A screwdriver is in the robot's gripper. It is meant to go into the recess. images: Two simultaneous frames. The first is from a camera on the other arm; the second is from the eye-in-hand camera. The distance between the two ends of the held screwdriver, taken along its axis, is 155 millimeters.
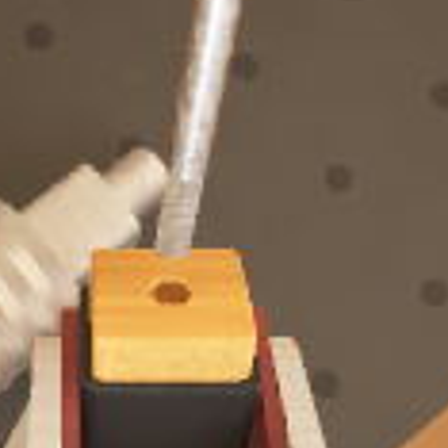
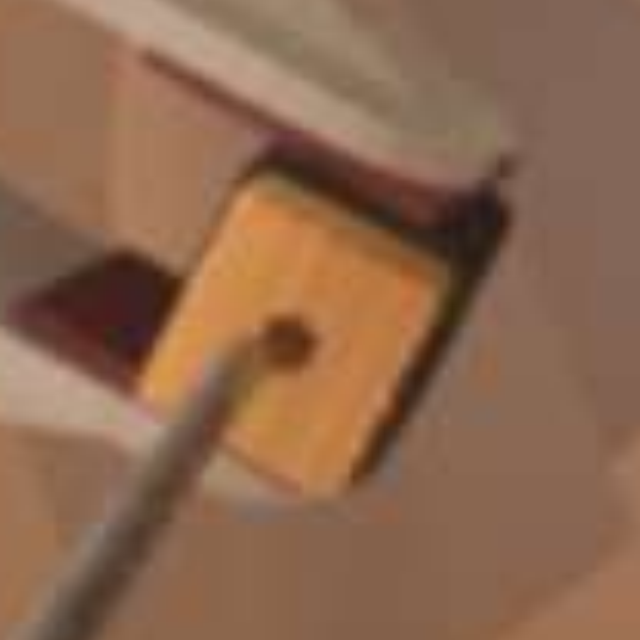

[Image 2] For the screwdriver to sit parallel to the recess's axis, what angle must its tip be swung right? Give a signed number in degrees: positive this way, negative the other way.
0

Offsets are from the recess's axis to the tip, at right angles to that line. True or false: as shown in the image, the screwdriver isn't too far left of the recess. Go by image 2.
False

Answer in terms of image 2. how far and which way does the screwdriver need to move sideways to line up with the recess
1.4 mm right
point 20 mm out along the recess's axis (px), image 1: [185, 140]

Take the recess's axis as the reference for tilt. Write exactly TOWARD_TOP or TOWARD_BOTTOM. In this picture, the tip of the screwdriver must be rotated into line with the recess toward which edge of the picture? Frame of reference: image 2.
TOWARD_BOTTOM
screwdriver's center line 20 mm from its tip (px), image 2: [164, 478]
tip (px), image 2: [242, 358]
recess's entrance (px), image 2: [286, 347]
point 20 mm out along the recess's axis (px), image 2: [212, 435]
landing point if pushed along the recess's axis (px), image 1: [165, 301]
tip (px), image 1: [170, 250]
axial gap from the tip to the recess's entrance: 7.3 mm

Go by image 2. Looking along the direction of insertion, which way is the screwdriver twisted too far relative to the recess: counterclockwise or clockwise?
counterclockwise

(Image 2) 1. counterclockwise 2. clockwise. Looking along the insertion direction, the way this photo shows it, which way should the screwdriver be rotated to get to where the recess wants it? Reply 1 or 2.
2
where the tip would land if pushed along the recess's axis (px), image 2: [268, 328]
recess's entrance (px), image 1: [170, 290]
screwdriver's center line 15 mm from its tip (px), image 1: [194, 125]
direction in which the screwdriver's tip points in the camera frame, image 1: [-0.08, 0.73, 0.67]

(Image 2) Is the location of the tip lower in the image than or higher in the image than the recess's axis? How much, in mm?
1.5 mm higher
